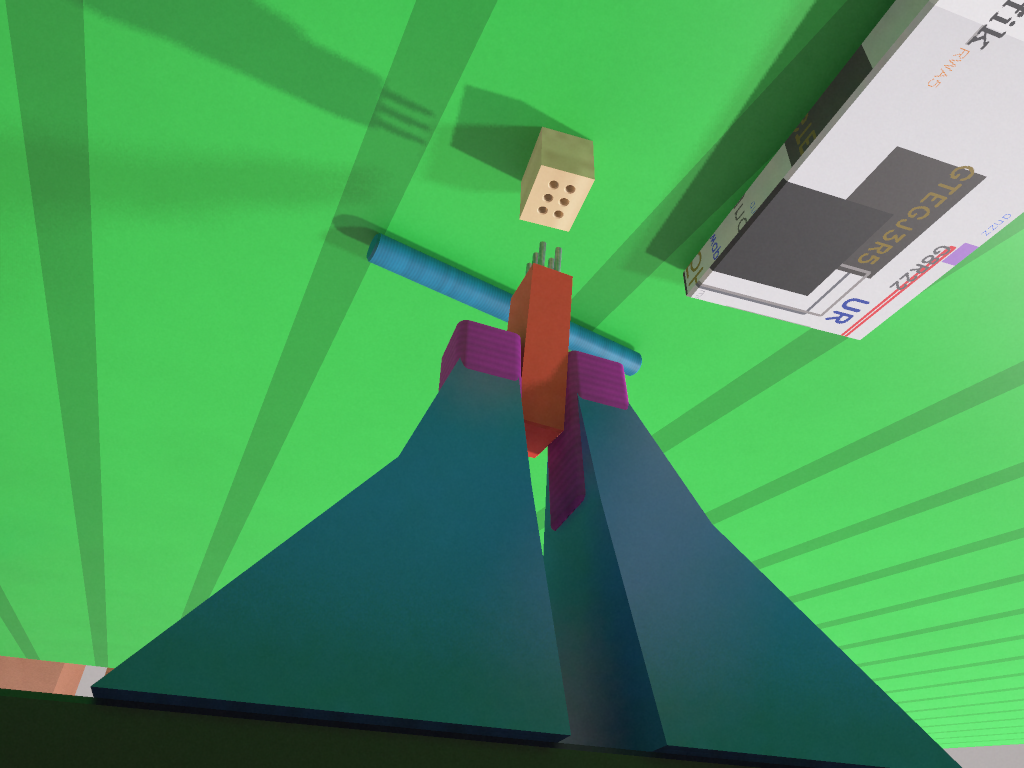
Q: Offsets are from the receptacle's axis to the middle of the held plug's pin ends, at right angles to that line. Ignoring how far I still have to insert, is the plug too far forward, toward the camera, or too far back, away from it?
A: It's too far back.
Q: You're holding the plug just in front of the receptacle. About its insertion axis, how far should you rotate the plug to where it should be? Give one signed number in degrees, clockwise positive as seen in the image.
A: -5°
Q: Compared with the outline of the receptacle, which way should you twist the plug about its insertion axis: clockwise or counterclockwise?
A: Twist it counterclockwise.
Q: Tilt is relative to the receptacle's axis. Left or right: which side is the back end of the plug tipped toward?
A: Left
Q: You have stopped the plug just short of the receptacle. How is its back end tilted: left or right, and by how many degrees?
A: Left, 3°
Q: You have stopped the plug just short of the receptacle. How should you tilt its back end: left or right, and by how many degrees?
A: Right, 3°
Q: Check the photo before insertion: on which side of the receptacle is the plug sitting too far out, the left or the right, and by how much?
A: The left, 2 mm
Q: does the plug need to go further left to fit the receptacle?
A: no
